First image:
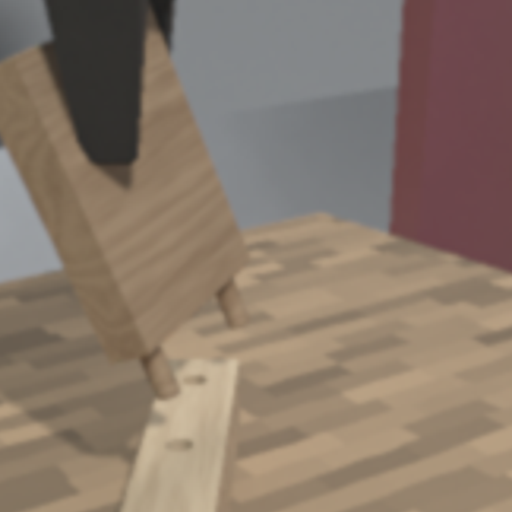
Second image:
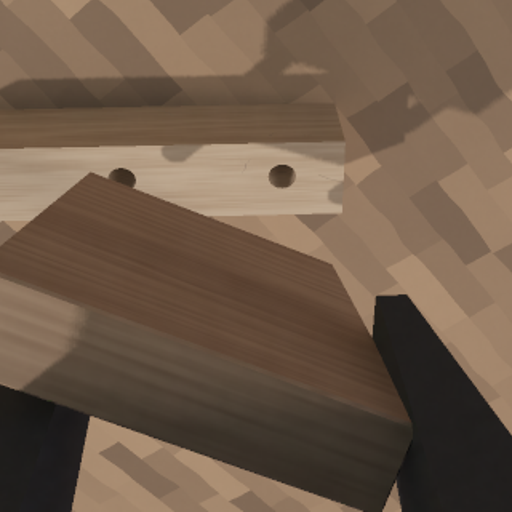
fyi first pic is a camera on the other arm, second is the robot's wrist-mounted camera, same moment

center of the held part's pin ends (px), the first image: (206, 358)
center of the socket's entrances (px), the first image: (187, 410)
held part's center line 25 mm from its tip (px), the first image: (167, 269)
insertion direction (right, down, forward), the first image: [0.05, 0.86, 0.50]
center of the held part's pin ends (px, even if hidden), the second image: (204, 229)
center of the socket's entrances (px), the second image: (202, 178)
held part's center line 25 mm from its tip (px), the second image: (201, 259)
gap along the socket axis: 1.4 cm
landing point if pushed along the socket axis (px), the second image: (207, 196)
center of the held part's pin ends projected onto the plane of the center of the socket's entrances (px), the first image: (208, 409)
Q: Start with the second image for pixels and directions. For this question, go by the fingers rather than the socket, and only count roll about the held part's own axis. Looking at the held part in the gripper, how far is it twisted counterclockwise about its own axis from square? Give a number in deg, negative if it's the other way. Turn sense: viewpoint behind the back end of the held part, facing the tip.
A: -23
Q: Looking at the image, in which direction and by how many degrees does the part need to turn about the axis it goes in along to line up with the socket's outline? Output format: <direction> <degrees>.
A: counterclockwise 23
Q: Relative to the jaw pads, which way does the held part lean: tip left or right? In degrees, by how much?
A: 2° left
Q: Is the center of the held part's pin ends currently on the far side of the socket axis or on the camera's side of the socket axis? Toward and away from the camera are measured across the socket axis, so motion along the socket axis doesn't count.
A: far side
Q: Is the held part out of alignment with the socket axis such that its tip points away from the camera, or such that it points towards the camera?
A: away
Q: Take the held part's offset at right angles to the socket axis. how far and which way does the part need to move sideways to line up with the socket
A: 2 mm left
